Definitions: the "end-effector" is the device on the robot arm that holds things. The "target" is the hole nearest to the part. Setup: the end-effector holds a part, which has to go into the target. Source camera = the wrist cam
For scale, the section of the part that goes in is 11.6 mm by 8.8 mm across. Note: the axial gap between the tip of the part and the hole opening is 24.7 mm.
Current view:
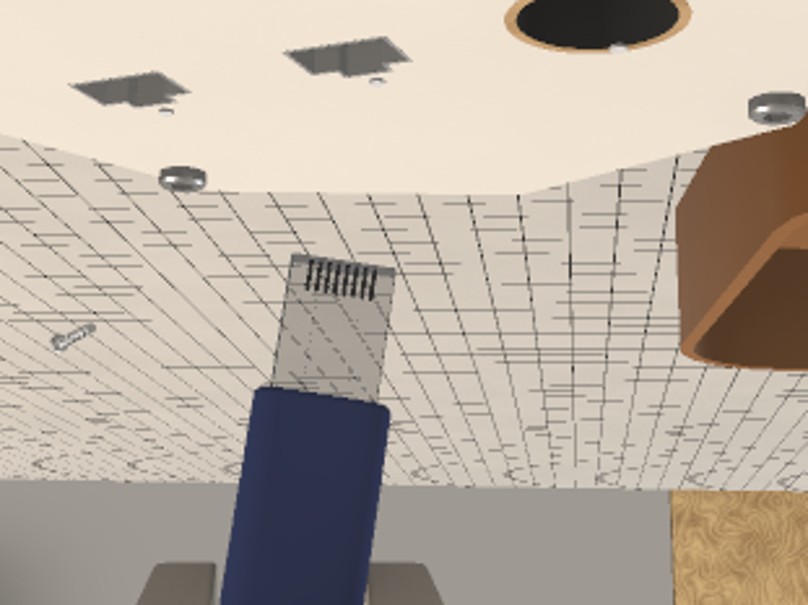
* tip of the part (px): (343, 265)
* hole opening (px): (347, 56)
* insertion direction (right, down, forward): [0.03, -0.95, 0.31]
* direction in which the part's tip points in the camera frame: [0.16, -0.96, 0.24]
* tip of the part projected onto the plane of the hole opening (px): (349, 58)
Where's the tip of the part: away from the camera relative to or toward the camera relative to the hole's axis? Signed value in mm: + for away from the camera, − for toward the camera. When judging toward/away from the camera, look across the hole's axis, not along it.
1
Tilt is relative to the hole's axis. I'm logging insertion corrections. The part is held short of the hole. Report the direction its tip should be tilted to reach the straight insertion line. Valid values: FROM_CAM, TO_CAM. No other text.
FROM_CAM
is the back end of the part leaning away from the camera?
yes
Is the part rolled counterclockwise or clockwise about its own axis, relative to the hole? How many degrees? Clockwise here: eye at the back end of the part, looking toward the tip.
clockwise, 26 degrees
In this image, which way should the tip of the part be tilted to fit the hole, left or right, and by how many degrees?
Left, 7 degrees
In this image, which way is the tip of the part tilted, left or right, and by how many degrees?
Right, 7 degrees
